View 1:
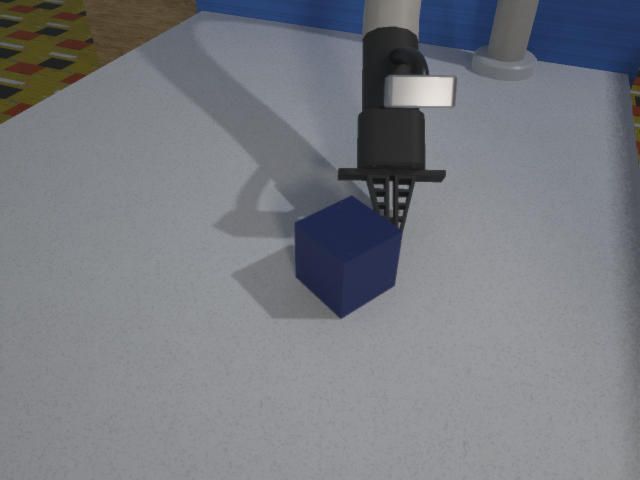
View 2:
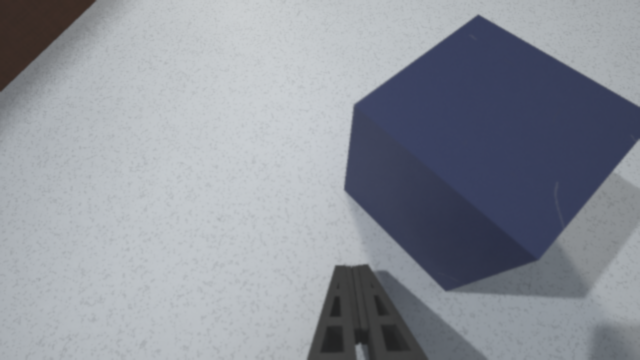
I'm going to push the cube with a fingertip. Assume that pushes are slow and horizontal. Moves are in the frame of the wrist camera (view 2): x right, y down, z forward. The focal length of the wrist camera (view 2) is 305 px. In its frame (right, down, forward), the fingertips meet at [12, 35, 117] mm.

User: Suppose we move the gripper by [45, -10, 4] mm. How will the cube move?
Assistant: It slides, and turns counterclockwise by about 30° (seen from above).
